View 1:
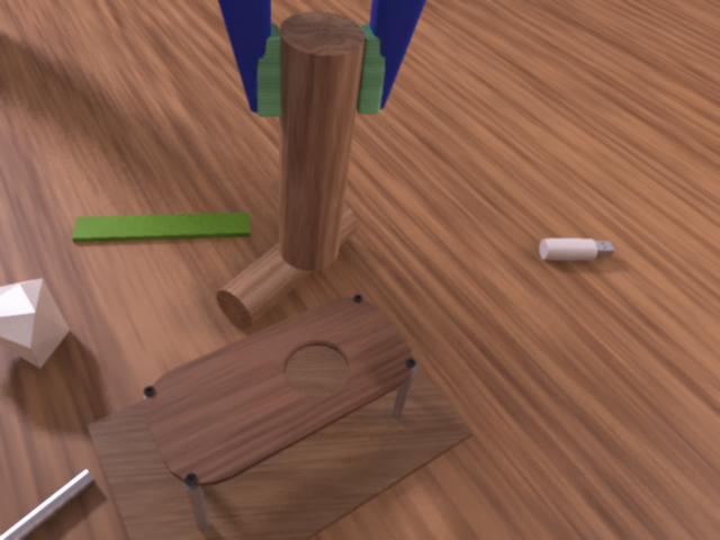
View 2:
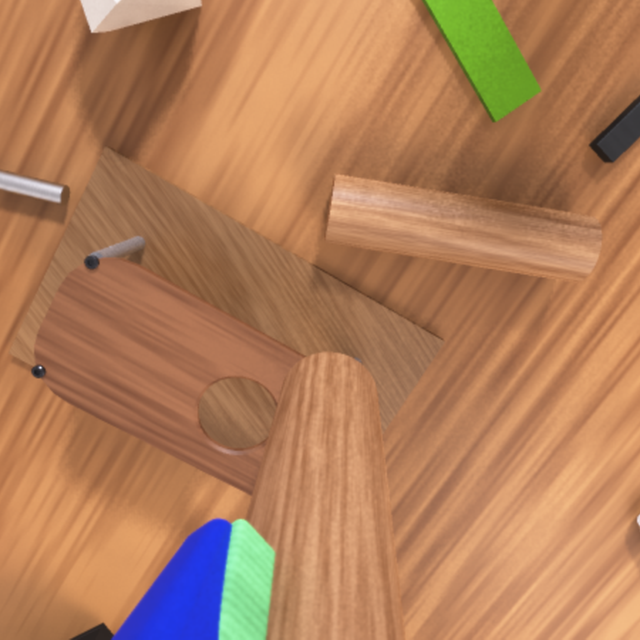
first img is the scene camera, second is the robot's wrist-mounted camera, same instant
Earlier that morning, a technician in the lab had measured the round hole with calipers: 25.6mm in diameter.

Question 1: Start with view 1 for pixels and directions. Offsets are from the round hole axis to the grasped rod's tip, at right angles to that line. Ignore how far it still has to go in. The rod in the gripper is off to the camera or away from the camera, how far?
Away from the camera, 35 mm.

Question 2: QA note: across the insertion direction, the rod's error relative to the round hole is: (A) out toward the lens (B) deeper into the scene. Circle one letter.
B

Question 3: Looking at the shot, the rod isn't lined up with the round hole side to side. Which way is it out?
Left

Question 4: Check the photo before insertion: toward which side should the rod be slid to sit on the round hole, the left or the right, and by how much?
The right, 6 mm

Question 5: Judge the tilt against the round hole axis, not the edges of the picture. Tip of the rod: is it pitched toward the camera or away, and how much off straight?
Away, 4°

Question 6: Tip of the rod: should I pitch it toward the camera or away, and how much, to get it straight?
Toward, 4°

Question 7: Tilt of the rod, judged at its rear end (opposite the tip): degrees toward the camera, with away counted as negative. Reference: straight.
4°
